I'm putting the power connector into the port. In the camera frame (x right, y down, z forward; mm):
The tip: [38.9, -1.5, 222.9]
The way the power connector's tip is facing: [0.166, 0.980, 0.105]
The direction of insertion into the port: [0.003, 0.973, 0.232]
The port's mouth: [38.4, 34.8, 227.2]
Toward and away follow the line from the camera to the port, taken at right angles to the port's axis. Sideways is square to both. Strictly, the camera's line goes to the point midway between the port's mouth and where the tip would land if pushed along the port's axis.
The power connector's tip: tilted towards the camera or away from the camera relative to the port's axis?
towards
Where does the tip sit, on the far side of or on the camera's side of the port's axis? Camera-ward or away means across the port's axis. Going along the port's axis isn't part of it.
far side
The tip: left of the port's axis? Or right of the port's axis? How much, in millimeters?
0.1 mm left
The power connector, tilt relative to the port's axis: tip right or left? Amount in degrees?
11 degrees right
